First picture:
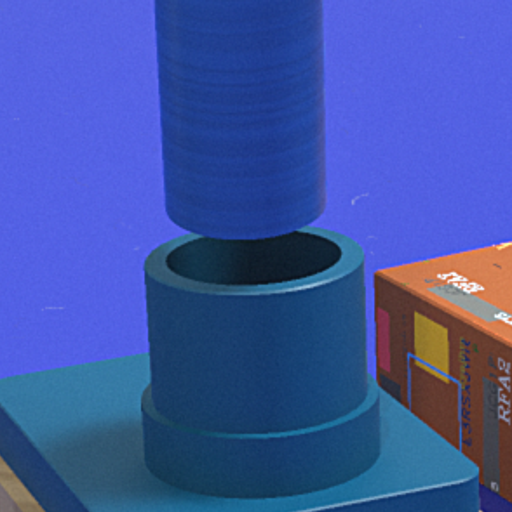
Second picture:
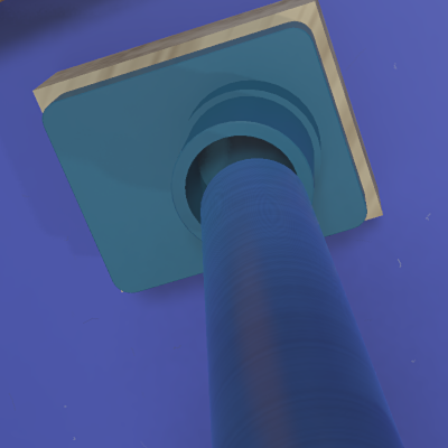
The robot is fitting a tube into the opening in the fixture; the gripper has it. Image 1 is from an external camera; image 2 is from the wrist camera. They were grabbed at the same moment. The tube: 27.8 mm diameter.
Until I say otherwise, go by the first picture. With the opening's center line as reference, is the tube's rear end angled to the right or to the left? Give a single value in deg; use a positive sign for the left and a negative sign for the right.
0
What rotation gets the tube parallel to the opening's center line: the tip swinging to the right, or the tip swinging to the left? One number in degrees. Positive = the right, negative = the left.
0
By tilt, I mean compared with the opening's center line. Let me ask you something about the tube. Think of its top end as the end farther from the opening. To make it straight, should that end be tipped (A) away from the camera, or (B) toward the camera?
A
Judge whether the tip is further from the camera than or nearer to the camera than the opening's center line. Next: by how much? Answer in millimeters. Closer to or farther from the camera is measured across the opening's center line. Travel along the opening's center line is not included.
Nearer, 4.3 mm
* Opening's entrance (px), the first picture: [253, 256]
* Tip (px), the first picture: [246, 203]
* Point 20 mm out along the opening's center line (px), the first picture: [248, 145]
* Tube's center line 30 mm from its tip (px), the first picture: [240, 40]
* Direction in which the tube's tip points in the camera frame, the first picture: [0.06, 0.84, 0.54]
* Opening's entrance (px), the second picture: [242, 189]
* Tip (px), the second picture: [255, 209]
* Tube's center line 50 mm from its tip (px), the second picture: [275, 304]
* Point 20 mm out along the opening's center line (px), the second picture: [235, 219]
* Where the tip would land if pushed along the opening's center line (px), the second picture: [258, 193]
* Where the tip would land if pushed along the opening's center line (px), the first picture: [248, 264]
